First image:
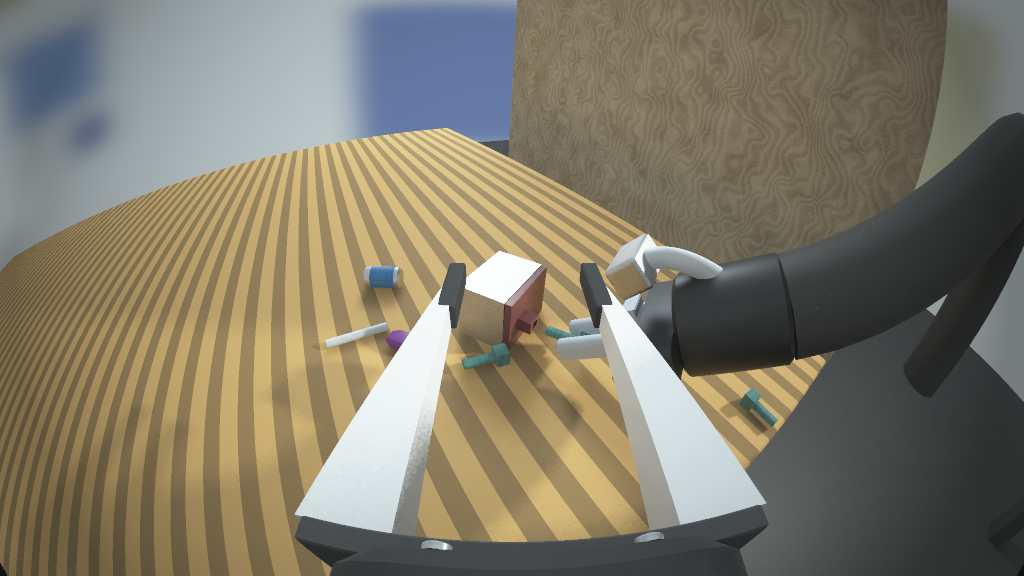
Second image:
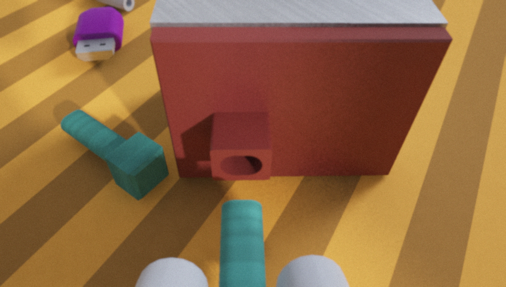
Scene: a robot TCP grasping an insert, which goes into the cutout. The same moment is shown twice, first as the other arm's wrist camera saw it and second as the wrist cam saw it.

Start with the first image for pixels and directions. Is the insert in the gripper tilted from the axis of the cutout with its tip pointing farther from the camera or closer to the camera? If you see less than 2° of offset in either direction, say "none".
none

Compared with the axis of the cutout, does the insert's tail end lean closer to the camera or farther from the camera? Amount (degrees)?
0°

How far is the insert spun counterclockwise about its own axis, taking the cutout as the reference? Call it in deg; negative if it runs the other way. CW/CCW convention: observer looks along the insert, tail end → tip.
0

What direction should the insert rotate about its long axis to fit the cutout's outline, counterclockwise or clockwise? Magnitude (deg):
0°
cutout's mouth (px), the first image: (534, 324)
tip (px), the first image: (547, 330)
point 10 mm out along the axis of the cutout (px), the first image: (545, 329)
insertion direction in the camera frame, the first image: [-0.87, -0.31, 0.37]
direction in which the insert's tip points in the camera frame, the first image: [-0.87, -0.31, 0.37]
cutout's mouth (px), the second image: (241, 165)
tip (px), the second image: (241, 207)
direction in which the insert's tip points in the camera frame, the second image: [-0.03, -0.74, 0.67]
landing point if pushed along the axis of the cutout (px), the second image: (241, 167)
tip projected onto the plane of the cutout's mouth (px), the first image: (534, 325)

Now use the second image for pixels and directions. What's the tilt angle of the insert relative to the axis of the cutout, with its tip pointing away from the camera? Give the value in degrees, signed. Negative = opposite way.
0
